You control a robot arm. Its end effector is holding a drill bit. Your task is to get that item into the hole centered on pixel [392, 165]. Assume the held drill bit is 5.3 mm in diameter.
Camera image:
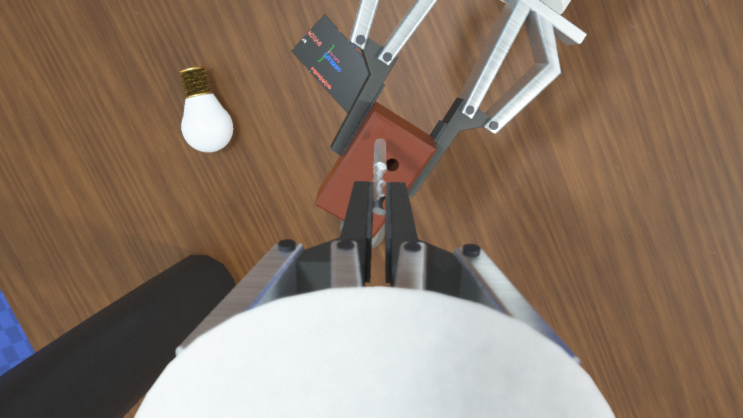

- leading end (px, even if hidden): (380, 143)
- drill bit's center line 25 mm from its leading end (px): (379, 161)
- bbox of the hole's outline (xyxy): [385, 158, 398, 171]
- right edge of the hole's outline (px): (398, 165)
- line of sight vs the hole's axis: 20 deg
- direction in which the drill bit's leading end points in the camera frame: [0.02, -0.41, 0.91]
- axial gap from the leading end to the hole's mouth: 9.2 mm
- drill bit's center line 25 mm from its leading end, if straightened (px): (379, 161)
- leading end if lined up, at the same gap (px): (392, 172)
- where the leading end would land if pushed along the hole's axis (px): (380, 137)

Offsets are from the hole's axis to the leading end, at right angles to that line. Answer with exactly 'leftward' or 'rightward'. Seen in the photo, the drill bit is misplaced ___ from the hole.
leftward

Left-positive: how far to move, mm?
-5.4 mm

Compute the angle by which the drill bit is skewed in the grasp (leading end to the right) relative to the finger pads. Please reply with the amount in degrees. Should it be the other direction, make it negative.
0

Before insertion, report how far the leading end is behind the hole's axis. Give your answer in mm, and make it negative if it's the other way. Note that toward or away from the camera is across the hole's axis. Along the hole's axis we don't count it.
-13.9

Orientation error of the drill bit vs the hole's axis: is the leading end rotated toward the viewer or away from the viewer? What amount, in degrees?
0 deg
